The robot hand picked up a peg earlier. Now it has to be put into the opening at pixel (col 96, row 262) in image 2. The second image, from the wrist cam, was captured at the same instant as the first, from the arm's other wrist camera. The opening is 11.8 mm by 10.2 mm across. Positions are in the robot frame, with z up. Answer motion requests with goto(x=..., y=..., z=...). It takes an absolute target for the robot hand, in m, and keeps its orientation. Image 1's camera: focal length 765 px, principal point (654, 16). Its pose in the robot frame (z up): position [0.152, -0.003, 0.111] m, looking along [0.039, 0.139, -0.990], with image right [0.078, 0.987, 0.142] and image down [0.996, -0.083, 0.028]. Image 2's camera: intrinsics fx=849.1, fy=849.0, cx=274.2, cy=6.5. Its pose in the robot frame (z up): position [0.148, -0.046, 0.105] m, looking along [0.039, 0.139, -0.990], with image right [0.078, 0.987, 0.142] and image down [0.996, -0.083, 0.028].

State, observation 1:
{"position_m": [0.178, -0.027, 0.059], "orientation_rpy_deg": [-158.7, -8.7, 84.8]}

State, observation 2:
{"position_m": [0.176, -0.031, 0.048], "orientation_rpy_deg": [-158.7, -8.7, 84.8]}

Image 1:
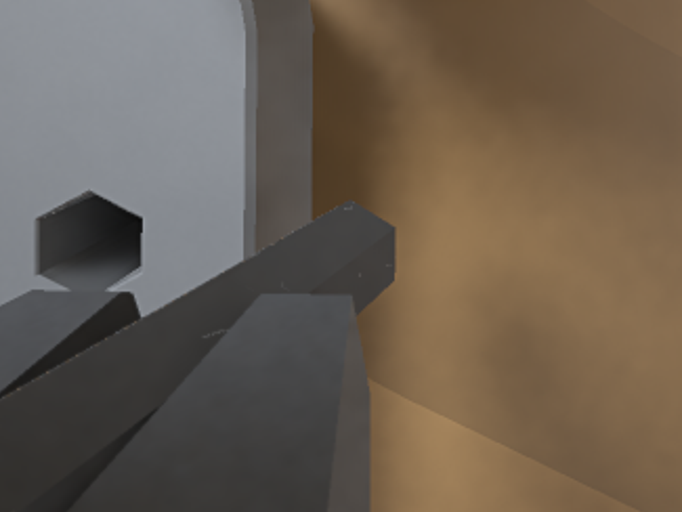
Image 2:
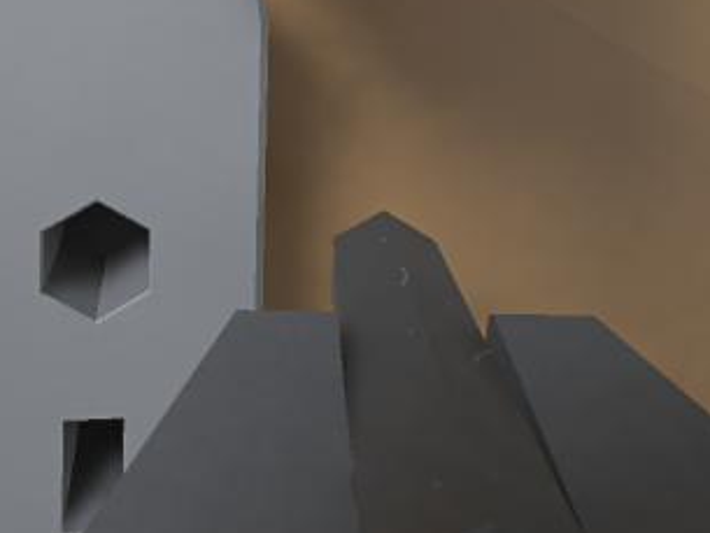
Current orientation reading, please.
[-158.7, -8.7, 84.8]

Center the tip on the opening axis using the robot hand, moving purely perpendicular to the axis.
goto(x=0.173, y=-0.059, z=0.048)

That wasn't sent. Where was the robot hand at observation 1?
[0.178, -0.027, 0.059]
